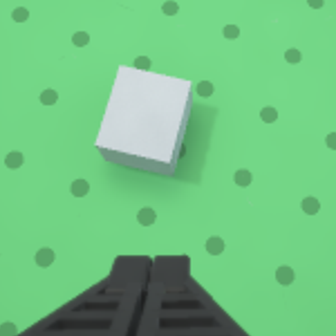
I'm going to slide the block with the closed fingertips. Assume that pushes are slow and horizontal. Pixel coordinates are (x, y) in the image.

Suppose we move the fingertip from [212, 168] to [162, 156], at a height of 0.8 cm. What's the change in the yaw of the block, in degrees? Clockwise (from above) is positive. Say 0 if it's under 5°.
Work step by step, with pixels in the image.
In the image, it goes mostly left.
The center of mass is at [147, 122]. Projected to the push's height, it's at [148, 126].
The push's line passes below the center of mass.
Pushing left, below the center of mass, turns it clockwise.
Answer: 24
